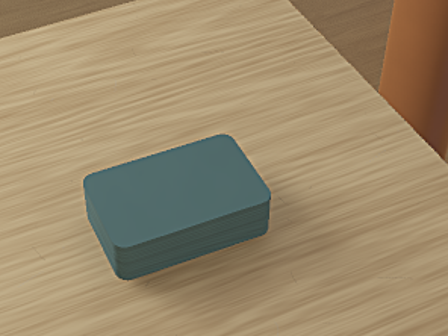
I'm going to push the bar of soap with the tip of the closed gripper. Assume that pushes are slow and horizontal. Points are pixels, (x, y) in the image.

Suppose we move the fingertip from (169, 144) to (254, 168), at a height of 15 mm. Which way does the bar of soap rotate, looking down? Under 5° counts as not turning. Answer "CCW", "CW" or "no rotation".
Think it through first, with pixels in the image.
In the image, it goes mostly right.
The center of mass is at (176, 204).
The push's line passes above the center of mass.
Pushing right, above the center of mass, turns it clockwise.
Answer: CW
